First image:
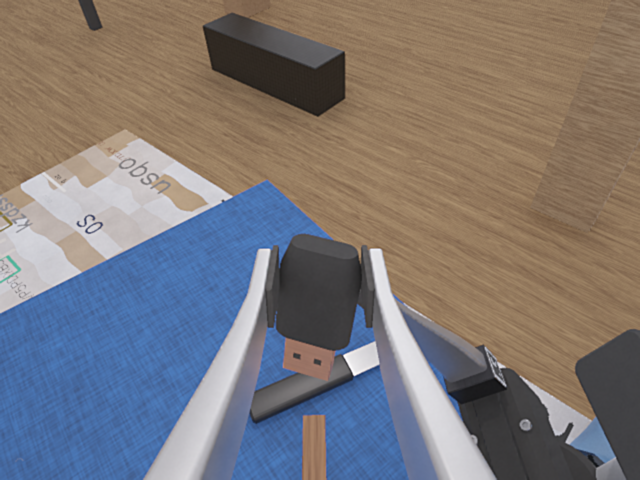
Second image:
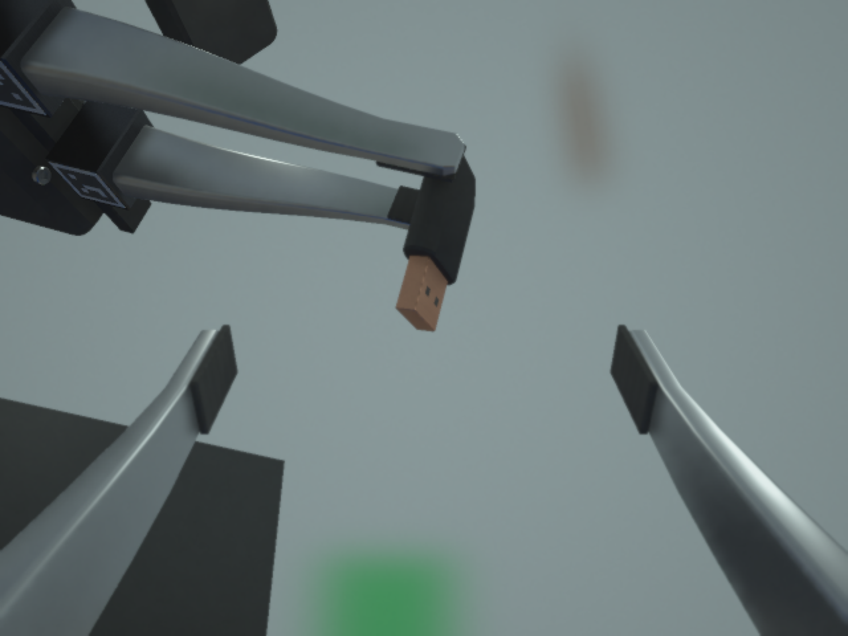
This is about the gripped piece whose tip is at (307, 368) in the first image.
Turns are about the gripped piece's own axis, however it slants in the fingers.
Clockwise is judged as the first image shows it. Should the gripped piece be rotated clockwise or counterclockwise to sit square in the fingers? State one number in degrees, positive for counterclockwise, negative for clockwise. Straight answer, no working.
16

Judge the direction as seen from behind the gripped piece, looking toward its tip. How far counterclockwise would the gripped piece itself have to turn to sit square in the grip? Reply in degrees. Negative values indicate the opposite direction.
16

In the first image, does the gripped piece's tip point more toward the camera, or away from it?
away

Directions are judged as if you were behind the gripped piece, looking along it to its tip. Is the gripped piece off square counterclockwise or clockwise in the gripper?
clockwise
